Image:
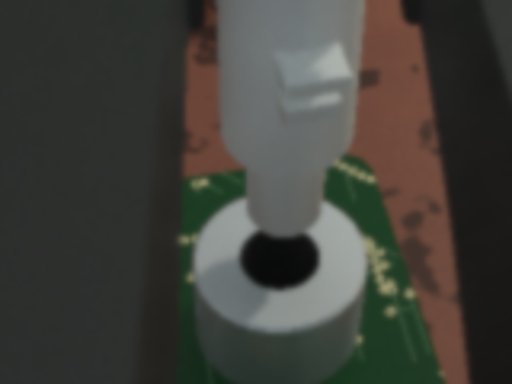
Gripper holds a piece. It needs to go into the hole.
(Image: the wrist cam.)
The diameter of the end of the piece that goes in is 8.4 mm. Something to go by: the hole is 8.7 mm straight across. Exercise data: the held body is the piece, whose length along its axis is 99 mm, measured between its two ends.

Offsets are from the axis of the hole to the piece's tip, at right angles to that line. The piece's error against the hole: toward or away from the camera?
Away
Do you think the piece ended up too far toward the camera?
No
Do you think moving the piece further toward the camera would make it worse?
No
